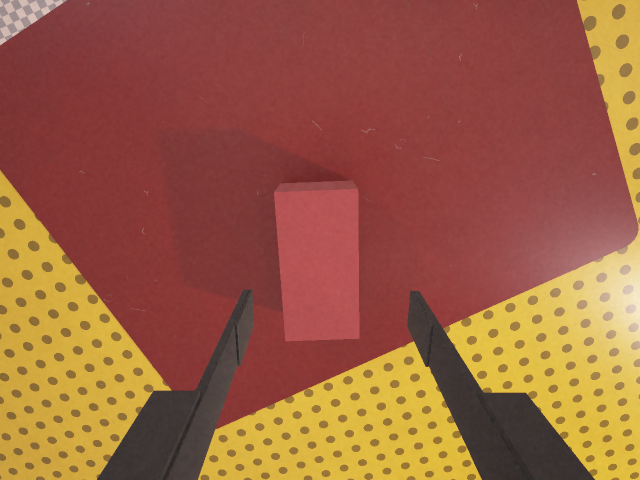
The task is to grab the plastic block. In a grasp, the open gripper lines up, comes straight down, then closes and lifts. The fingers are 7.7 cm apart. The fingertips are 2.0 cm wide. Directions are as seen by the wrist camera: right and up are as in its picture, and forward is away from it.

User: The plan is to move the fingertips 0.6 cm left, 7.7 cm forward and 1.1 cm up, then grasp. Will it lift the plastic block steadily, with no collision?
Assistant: No

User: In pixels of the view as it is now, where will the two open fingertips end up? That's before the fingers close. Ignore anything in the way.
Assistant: [264, 271] and [373, 272]

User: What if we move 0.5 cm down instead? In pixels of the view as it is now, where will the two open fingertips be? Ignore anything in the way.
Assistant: [253, 317] and [408, 318]

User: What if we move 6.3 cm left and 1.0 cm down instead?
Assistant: [125, 328] and [280, 329]

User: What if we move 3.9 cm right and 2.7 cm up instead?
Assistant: [331, 252] and [486, 254]
